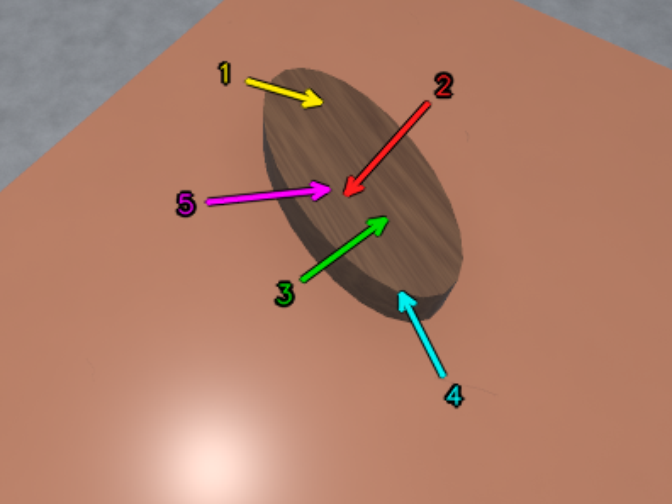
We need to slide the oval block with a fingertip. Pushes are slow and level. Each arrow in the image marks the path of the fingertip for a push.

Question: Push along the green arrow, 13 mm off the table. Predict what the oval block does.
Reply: It slides, and turns counterclockwise by about 30° (seen from above).

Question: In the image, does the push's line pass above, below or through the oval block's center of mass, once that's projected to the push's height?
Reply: Below it

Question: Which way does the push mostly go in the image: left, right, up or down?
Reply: right
